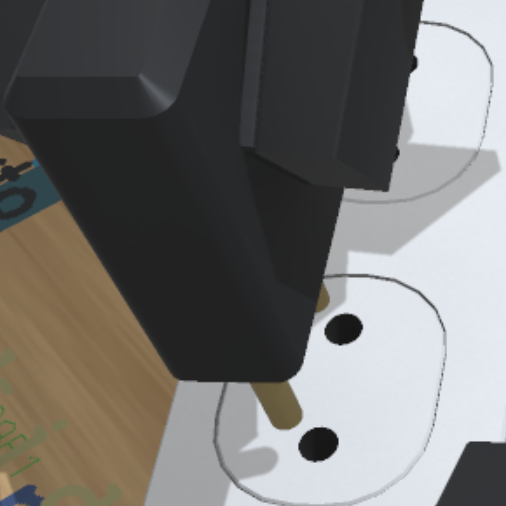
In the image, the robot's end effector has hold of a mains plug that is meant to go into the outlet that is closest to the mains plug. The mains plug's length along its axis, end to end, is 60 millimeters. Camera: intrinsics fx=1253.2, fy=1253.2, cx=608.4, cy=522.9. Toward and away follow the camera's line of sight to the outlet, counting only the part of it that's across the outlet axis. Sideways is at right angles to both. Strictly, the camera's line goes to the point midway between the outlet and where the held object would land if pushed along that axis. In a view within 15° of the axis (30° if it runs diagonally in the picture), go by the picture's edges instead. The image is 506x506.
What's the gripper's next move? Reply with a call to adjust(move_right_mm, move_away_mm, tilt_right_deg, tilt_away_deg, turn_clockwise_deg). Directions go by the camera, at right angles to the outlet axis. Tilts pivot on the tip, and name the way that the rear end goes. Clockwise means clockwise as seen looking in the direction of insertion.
adjust(2.0, -0.4, -1, -3, 1)
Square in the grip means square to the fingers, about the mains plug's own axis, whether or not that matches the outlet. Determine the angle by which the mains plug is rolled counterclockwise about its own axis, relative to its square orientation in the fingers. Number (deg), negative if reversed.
6
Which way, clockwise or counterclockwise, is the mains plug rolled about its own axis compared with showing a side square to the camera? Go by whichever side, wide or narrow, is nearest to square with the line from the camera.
clockwise
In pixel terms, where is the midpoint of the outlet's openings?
(331, 385)
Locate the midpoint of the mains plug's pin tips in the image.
(301, 359)
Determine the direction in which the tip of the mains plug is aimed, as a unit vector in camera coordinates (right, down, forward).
[0.07, 0.49, 0.87]
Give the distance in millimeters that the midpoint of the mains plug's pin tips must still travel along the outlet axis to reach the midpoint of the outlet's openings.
7.4 mm
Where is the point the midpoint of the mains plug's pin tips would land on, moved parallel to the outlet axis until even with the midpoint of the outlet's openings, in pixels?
(316, 389)
